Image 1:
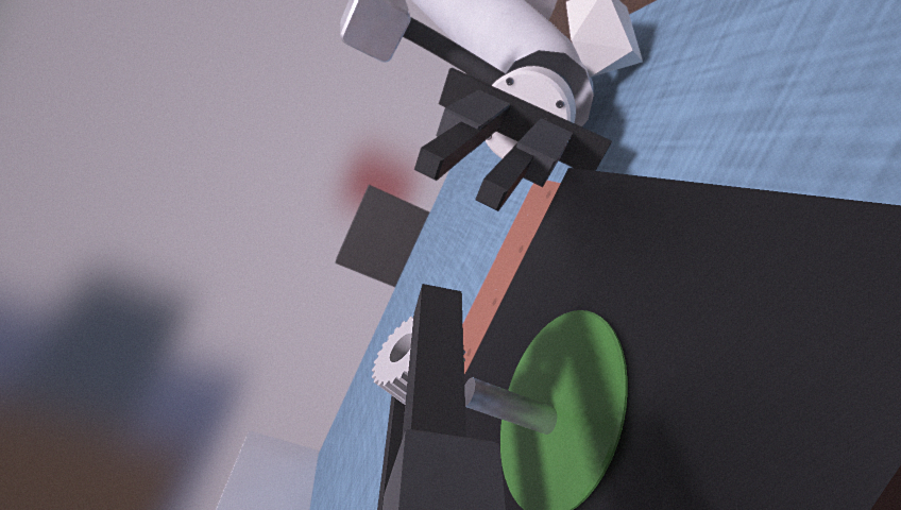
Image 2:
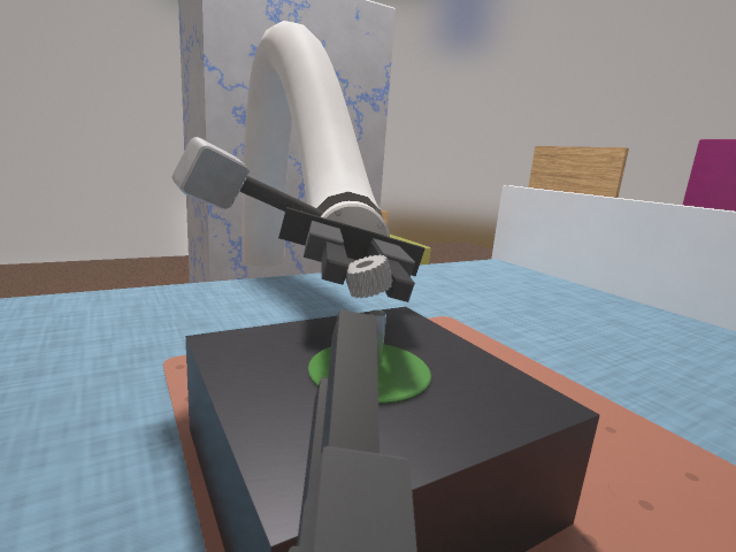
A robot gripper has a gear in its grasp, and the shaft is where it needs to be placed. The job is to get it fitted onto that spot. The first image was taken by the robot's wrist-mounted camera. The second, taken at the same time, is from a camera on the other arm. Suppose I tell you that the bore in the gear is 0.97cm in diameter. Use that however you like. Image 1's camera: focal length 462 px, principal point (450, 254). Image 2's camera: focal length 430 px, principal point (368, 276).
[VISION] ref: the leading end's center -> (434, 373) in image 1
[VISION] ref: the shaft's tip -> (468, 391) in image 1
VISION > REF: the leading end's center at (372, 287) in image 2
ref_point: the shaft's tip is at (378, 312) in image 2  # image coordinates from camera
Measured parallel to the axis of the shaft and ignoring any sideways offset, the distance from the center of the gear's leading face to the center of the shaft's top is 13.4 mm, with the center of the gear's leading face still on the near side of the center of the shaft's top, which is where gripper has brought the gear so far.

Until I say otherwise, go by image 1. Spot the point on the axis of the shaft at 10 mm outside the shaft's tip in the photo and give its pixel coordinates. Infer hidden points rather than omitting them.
(439, 381)
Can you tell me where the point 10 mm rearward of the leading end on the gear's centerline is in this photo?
(411, 355)
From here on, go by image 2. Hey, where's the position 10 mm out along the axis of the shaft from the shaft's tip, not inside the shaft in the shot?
(379, 295)
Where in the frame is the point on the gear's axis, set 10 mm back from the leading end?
(366, 270)
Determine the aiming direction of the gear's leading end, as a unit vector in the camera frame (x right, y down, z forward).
[0.28, 0.90, 0.32]
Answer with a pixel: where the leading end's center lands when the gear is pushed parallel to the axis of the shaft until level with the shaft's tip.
(370, 311)
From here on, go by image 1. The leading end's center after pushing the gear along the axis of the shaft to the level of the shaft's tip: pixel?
(474, 388)
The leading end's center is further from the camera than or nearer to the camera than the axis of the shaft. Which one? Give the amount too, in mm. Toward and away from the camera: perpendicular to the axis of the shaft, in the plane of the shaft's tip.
Nearer, 3.9 mm
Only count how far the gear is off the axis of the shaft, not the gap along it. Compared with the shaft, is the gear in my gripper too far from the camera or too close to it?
It's too close to the camera.
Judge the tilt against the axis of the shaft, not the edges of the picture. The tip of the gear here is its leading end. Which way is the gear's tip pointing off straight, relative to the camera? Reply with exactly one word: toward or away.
away
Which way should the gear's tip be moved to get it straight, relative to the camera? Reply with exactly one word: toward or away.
toward
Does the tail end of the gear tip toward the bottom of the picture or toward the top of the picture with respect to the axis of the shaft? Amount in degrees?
Up, 15 deg
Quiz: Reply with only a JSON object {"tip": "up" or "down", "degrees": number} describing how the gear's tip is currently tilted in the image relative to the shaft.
{"tip": "down", "degrees": 15}
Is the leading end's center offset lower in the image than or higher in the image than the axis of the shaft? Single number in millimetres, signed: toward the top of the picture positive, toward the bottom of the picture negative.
1.7
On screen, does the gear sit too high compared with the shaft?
Yes
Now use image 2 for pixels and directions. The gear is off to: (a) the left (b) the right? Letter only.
a
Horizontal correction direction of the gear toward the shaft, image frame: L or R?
R
